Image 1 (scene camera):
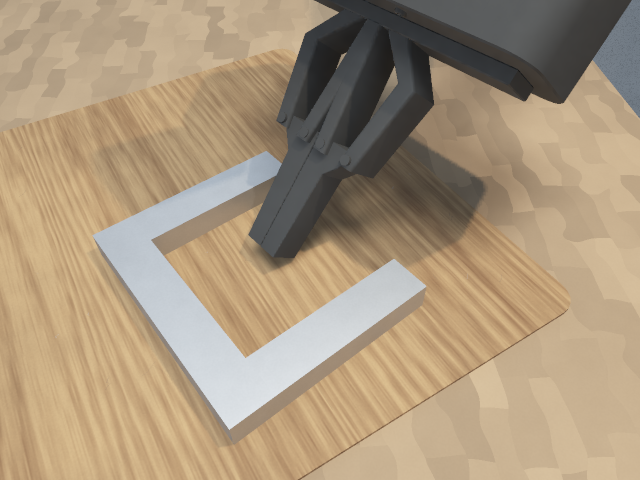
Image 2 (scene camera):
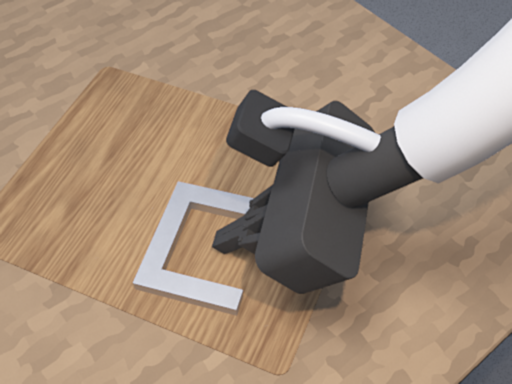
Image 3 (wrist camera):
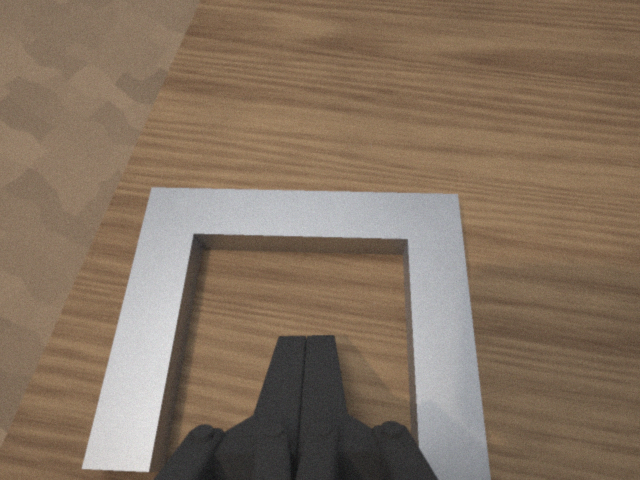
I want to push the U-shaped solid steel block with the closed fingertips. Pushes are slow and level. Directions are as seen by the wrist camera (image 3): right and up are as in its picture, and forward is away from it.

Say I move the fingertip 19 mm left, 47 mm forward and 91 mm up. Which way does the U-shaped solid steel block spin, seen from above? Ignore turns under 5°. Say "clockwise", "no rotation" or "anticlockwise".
no rotation

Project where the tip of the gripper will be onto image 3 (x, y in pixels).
[266, 121]

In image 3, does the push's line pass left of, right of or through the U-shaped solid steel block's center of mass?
Through it
